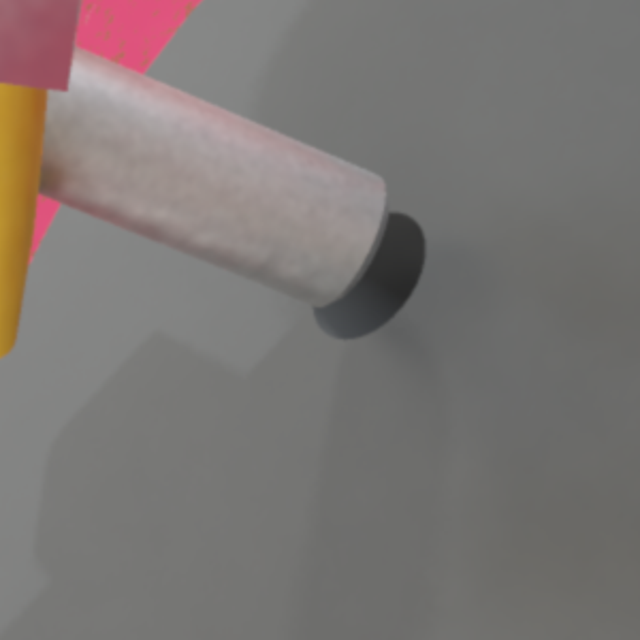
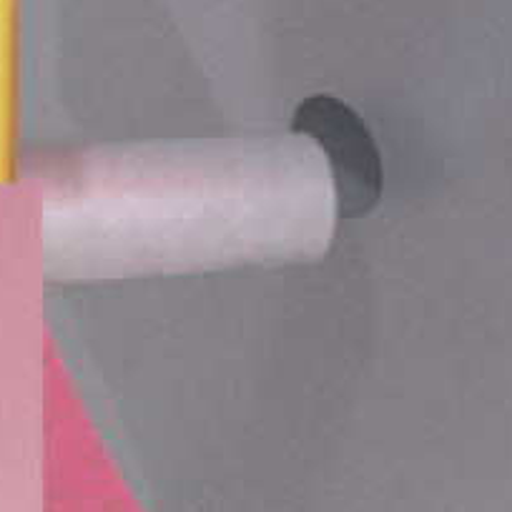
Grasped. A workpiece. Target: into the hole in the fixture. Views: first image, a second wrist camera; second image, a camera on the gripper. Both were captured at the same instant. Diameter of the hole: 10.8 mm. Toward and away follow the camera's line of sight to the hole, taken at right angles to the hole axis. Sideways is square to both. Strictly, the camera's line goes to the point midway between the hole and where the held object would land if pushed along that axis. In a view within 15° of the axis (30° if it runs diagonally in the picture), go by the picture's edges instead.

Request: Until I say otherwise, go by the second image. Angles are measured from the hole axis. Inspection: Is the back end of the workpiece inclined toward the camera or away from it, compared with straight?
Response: The back end is inclined 9° away from the camera.

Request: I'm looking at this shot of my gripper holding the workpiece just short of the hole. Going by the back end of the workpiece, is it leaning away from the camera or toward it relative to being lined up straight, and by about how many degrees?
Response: Away from the camera, 9°

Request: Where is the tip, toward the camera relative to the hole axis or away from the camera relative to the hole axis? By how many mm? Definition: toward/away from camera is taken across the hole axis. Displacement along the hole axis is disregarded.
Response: 1.3 mm toward

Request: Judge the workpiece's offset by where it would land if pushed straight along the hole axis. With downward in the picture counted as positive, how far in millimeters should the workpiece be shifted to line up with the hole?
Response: -2.3 mm

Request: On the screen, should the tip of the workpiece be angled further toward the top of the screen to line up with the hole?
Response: Yes

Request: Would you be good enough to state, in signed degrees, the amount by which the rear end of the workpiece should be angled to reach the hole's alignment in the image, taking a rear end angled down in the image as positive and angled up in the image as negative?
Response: +18°
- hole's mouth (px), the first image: (366,275)
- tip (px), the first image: (354,245)
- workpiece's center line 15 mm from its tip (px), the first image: (170,168)
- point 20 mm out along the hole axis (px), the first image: (177,157)
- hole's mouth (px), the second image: (334,157)
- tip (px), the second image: (314,197)
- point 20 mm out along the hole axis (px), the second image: (139,241)
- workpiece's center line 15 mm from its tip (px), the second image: (136,209)
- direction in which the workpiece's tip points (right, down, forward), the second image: [0.96, -0.05, 0.27]
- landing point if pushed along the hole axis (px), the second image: (355,178)
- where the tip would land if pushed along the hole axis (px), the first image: (394,270)

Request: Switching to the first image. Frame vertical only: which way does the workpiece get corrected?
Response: Toward the bottom
